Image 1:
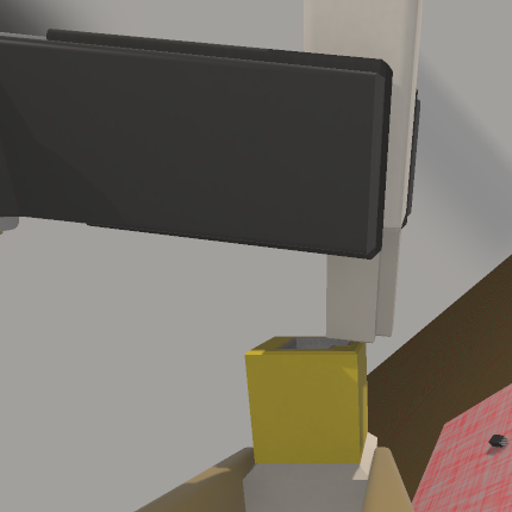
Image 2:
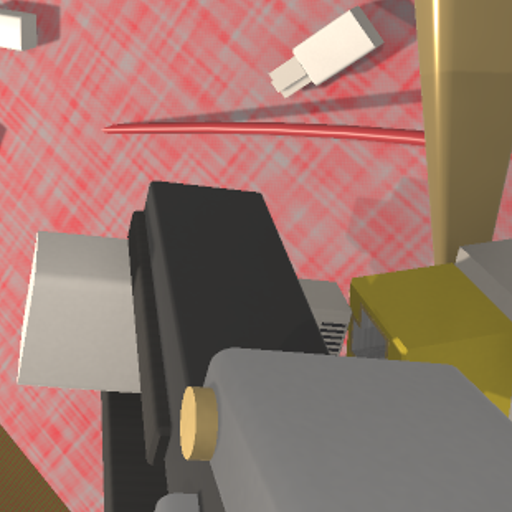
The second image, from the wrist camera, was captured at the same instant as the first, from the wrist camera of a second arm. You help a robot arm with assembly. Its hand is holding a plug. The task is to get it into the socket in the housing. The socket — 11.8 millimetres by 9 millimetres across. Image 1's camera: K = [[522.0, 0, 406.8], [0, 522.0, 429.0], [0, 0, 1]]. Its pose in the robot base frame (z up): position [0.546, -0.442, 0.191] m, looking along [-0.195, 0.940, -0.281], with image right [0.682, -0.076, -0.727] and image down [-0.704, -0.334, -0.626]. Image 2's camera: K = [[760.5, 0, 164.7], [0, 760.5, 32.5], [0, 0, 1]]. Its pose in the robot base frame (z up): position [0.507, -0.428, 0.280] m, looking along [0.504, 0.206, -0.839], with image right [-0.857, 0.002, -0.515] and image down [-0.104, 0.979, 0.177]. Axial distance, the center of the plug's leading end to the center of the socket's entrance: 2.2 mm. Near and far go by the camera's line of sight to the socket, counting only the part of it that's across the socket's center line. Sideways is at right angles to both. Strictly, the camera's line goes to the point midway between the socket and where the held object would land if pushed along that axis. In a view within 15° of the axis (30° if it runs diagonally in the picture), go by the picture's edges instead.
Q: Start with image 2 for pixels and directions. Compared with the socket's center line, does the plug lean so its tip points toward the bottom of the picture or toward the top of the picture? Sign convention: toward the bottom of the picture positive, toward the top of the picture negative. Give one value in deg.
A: +12.2
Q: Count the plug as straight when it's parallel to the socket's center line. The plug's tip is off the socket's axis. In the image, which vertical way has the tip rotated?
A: Down
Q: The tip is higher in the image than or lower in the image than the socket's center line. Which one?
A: Higher
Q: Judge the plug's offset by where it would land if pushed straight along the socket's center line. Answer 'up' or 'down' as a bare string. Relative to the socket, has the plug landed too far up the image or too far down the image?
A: up
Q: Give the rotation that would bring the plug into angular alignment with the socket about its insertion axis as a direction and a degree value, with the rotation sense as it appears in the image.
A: anticlockwise 1.8 deg
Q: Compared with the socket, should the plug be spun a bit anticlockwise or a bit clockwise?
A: anticlockwise
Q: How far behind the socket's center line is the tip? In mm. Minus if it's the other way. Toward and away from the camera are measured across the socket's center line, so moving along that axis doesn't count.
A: +4.9
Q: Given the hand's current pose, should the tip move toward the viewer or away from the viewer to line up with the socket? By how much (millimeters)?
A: 4.9 mm toward
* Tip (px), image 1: (355, 328)
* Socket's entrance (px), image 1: (311, 343)
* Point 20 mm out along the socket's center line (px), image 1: (302, 196)
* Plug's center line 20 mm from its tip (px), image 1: (361, 177)
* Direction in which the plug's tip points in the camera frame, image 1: [-0.09, 0.87, 0.49]
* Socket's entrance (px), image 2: (371, 361)
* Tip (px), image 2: (335, 331)
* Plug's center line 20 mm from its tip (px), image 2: (197, 319)
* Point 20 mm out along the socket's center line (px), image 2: (227, 387)
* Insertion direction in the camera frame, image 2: [0.98, -0.08, 0.20]
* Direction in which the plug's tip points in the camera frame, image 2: [0.98, 0.14, 0.17]
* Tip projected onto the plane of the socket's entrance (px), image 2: (349, 328)
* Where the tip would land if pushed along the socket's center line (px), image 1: (355, 343)
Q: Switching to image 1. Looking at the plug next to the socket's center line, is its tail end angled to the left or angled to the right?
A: Right
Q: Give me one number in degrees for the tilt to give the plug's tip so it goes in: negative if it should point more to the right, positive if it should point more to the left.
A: -3.4°
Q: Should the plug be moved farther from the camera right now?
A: Yes
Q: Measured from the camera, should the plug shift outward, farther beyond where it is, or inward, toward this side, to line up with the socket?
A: Outward
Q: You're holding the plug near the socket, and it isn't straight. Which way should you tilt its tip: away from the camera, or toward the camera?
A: toward
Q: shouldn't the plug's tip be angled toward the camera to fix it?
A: yes
